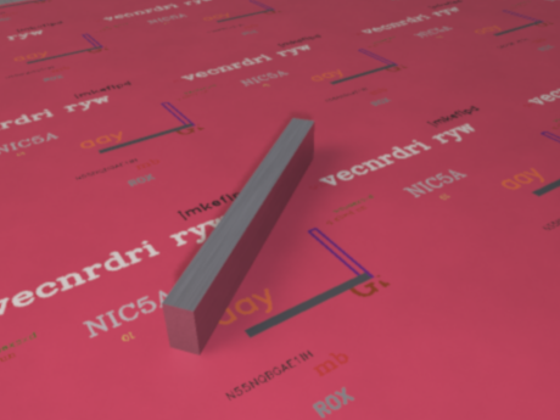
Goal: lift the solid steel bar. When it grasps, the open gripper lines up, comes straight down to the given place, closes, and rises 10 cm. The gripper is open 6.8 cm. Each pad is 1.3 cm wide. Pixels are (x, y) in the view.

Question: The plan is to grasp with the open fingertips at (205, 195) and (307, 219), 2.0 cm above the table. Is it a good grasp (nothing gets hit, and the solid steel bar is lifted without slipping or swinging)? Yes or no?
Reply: Yes
